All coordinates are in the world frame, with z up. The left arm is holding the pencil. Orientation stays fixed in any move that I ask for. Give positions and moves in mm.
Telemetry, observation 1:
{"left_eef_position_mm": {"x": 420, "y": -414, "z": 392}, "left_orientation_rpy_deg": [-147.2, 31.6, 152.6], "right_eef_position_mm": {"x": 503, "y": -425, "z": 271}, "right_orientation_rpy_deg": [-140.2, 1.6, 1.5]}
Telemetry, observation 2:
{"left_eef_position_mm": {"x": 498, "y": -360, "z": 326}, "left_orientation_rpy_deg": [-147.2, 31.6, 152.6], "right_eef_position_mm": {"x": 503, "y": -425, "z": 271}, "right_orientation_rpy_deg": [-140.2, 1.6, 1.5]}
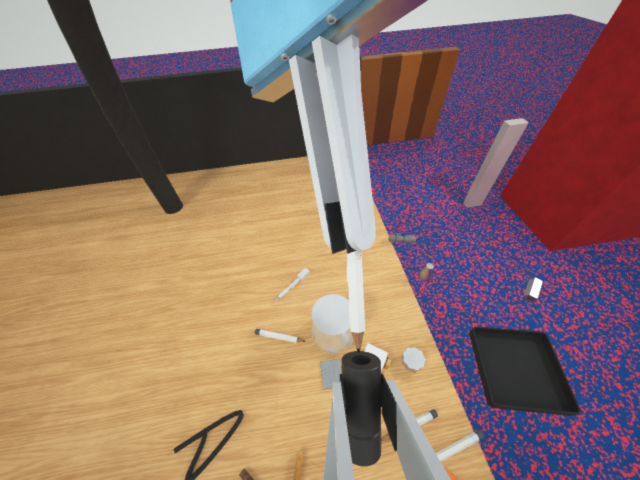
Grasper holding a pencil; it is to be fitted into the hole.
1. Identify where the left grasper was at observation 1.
{"x": 420, "y": -414, "z": 392}

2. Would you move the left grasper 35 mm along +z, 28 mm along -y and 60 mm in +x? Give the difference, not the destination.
{"x": 60, "y": -28, "z": 35}
